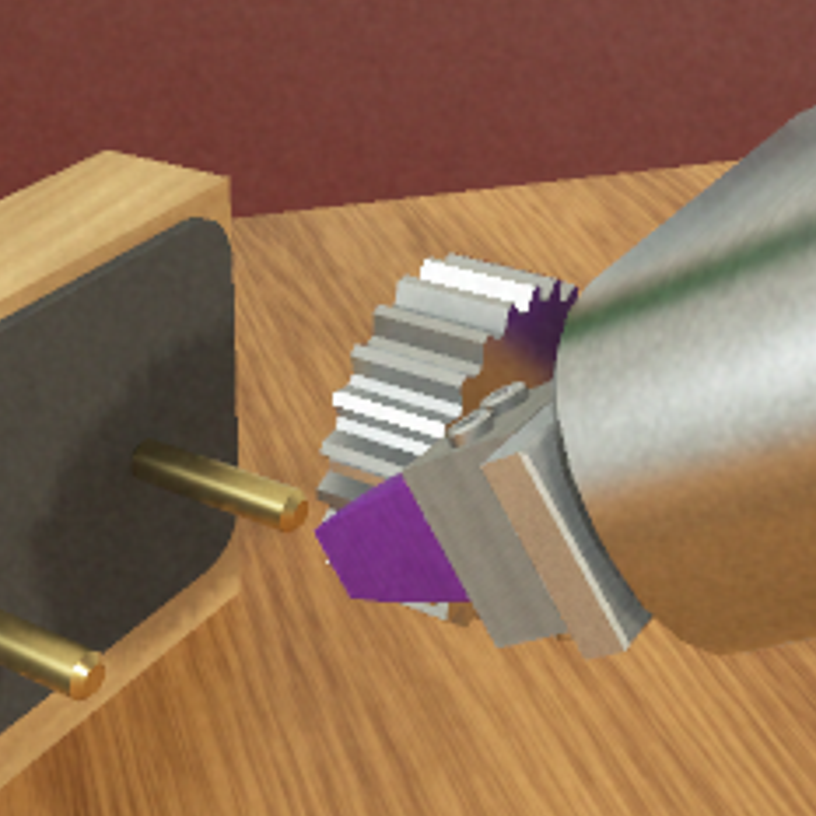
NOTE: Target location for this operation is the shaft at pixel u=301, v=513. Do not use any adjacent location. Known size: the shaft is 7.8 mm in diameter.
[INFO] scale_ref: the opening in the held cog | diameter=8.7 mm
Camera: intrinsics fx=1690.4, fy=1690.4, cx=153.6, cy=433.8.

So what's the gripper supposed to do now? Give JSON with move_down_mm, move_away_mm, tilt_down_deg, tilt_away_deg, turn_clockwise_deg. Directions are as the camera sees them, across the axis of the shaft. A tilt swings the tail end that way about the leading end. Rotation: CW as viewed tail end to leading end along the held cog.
{"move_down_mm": 18.6, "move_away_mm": 30.4, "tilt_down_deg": 0, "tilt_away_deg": 1, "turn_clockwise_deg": 0}
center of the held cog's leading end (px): [413, 423]
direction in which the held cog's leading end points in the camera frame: [-0.78, -0.27, 0.56]
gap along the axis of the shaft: 28.8 mm
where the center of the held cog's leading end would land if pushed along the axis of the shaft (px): [247, 373]
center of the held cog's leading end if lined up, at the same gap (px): [453, 567]
